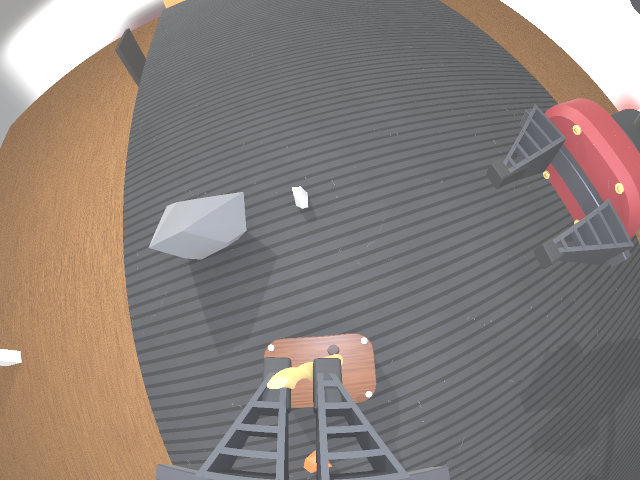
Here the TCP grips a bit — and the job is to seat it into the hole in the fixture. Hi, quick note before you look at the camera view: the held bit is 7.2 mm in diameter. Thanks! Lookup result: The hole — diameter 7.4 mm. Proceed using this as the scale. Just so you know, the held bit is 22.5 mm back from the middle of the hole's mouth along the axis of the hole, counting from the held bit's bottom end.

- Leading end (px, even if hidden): (337, 360)
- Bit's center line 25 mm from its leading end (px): (324, 365)
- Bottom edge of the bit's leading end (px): (337, 365)
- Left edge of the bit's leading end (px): (331, 360)
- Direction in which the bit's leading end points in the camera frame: [0.29, 0.30, 0.91]
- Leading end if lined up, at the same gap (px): (333, 352)
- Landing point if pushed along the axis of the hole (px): (336, 356)
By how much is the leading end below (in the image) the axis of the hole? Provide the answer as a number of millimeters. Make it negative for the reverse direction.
4.1
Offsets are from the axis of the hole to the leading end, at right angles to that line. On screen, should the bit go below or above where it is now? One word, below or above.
above
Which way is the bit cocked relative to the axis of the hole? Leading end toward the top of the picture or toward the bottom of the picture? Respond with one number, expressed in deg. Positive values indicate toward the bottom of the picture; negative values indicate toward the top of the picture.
0
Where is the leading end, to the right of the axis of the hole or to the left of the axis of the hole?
Right
